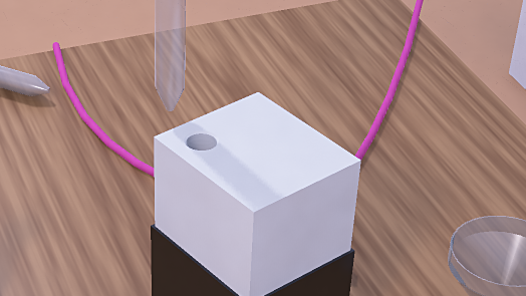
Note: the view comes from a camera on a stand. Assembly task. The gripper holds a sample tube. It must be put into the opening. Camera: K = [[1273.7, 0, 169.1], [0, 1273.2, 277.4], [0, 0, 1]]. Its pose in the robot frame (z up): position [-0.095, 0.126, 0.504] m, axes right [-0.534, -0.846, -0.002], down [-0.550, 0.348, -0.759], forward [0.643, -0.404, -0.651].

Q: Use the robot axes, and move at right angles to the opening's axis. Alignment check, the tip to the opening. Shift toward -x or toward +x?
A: -x
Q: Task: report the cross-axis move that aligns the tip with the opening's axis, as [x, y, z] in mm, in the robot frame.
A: [-28.2, -0.8, 0.0]
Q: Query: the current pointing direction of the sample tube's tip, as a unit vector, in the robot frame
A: [0.00, 0.01, -1.00]
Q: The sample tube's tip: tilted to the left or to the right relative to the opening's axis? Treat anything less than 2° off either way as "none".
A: none
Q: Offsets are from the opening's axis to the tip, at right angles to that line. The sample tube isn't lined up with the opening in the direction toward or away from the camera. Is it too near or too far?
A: Too far
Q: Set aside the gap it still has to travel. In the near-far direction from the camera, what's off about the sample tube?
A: It's too far from the camera.
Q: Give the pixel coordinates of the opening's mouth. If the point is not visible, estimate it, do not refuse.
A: [201, 140]
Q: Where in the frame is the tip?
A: [169, 109]
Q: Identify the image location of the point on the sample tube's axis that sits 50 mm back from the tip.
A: [170, 21]
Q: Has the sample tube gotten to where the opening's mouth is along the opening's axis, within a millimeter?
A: No
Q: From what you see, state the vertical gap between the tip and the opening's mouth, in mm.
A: 3 mm
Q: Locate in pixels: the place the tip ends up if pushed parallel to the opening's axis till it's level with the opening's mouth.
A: [169, 114]
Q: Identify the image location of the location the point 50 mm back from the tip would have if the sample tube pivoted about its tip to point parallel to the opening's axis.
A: [169, 21]
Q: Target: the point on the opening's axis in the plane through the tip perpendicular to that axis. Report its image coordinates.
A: [201, 135]
